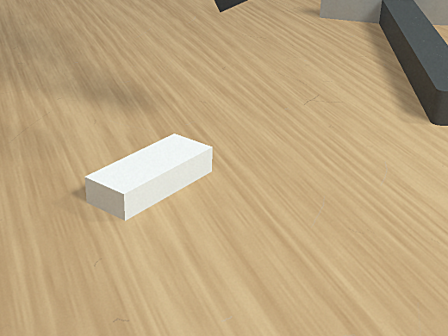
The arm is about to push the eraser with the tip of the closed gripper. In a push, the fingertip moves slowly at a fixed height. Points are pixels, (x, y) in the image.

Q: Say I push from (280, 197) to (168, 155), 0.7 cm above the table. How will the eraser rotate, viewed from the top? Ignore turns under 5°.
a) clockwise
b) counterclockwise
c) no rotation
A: b
